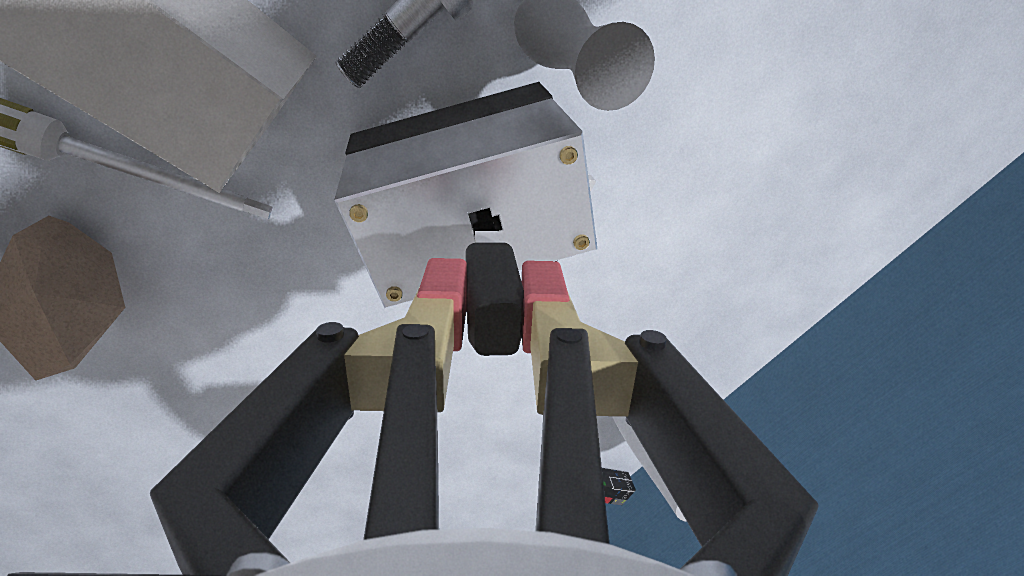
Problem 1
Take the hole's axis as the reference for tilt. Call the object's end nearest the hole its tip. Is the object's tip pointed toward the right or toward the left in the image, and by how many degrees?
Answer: Toward the right, 2°
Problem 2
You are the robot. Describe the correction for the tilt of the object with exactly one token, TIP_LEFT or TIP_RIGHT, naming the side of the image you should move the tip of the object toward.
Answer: TIP_LEFT
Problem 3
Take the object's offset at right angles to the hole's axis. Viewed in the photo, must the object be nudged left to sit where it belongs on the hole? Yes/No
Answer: No
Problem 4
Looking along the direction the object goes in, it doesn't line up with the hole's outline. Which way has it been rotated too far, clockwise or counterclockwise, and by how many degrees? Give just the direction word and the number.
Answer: clockwise 15
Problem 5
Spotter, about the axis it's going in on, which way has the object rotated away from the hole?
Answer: Clockwise
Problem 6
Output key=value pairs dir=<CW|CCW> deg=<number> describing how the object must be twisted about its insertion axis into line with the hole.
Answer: dir=CCW deg=15
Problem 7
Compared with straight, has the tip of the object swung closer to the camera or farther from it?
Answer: farther
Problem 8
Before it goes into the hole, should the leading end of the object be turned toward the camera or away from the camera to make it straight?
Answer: toward
